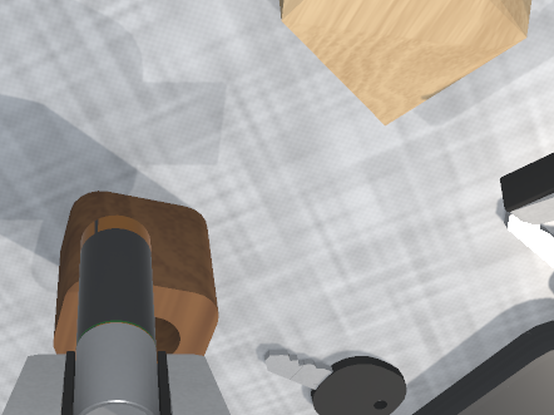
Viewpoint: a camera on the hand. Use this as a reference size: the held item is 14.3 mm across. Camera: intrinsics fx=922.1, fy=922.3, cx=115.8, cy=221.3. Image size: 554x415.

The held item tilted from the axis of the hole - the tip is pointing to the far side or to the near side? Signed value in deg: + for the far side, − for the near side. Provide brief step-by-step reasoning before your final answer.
Tip at (115, 242)
30 mm back along its center line: (116, 345)
If it were straight, that would be at (115, 345)
The difference has a component of 0.5 px to the near side
At about 4.0 px/mm, that's 0.5 / 4.0 = 0.1 mm
Its rear end leans asin(0.1 / 30) = 0° that way
So: 0
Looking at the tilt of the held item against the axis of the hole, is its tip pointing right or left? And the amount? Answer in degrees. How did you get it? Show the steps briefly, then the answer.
Tip at (115, 242)
30 mm back along its center line: (116, 345)
If it were straight, that would be at (115, 345)
The difference has a component of 0.5 px right
At about 5.57 px/mm, that's 0.5 / 5.57 = 0.1 mm
Its rear end leans asin(0.1 / 30) = 0° that way
So: 0°
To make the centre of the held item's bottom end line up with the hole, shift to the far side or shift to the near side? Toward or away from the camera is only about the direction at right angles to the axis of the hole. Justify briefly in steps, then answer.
Tip at (115, 242), hole at (149, 339)
Gap along the axis ≈ 9.2 mm
Pushed straight in, it lands at (115, 215)
Its miss has a component of 124.7 px to the near side
Scale that way ≈ 3.37 px/mm
Offset = 124.7 / 3.37 = 37.0 mm
So: far side
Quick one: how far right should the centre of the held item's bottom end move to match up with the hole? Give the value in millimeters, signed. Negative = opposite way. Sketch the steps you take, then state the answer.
Tip at (115, 242), hole at (149, 339)
Gap along the axis ≈ 9.2 mm
Pushed straight in, it lands at (115, 215)
Its miss has a component of 30.4 px left
Scale that way ≈ 4.44 px/mm
Offset = 30.4 / 4.44 = 6.8 mm
So: 6.8
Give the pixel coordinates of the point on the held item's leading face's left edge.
(81, 242)
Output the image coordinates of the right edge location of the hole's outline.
(180, 339)
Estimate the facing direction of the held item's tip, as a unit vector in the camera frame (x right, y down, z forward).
[0.00, -0.60, 0.80]
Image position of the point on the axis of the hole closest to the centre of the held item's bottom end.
(150, 368)
